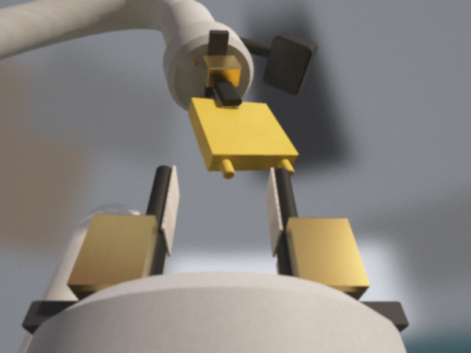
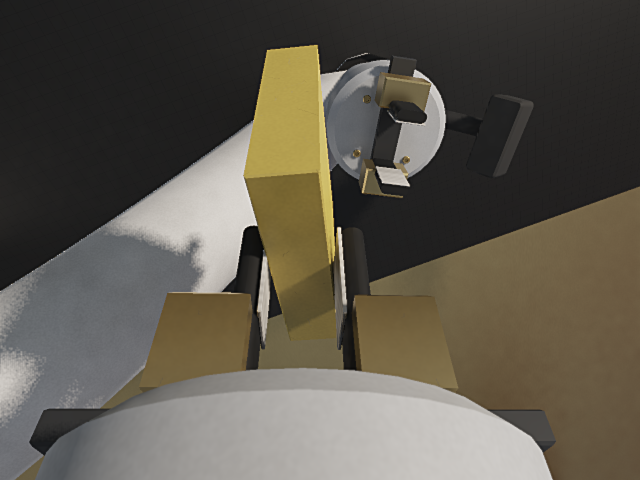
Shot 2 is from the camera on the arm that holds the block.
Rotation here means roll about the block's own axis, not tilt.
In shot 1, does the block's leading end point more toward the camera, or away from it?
toward
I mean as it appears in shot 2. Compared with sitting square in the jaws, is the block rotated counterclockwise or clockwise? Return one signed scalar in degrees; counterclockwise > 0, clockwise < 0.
8
